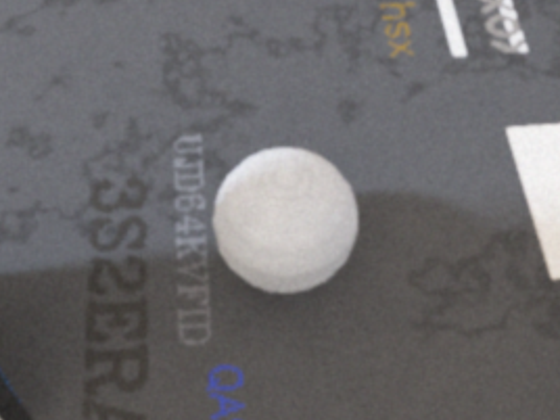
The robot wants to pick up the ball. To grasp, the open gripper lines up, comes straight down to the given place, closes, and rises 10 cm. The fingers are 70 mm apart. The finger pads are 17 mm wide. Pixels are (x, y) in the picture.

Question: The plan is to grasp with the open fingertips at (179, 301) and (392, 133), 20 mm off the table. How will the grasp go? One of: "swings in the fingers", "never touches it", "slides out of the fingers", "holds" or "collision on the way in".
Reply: holds
